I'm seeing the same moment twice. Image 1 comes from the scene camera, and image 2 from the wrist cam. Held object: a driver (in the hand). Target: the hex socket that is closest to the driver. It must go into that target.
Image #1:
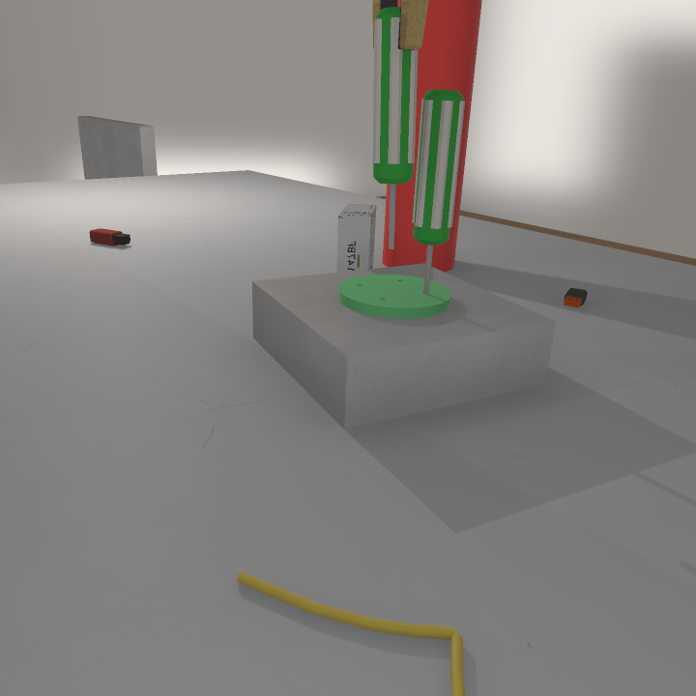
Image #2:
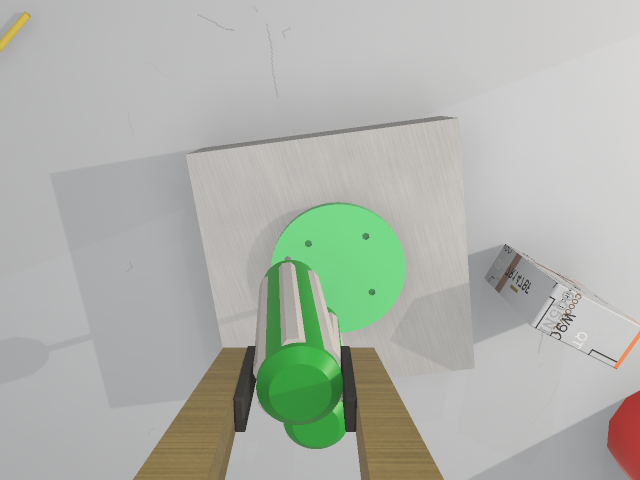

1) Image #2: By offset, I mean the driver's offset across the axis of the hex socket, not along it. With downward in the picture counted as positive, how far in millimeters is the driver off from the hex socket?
-0.9 mm
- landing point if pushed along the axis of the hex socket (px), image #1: (387, 303)
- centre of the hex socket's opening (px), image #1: (383, 299)
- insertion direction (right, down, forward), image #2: [0.00, -0.25, 0.97]
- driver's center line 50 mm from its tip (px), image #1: (393, 150)
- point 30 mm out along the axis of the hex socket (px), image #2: (307, 261)
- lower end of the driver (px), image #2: (287, 259)
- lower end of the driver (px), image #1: (391, 249)

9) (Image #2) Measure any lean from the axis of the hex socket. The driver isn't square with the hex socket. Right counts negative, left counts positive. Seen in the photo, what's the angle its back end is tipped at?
-4°

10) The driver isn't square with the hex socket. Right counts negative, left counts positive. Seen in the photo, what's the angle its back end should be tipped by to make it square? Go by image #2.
4°
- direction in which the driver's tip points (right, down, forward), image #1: [0.00, 0.95, 0.32]
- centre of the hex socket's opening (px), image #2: (308, 243)
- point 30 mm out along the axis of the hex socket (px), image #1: (386, 246)
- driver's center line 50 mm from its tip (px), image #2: (291, 298)
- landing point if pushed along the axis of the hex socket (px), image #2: (290, 241)
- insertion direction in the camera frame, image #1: [-0.04, 0.92, 0.38]

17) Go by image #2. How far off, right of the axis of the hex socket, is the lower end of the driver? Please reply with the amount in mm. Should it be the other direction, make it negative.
-8.5

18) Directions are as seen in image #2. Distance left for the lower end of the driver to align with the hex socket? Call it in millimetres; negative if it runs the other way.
-8.5

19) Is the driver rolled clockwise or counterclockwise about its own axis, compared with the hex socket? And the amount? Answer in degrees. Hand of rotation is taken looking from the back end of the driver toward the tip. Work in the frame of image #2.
Can't tell exactly from this view: somewhere between 25° clockwise and 12° counterclockwise. A closer look or another angle would help.

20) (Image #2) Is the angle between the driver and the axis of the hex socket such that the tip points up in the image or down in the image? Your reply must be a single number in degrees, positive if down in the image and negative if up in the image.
1
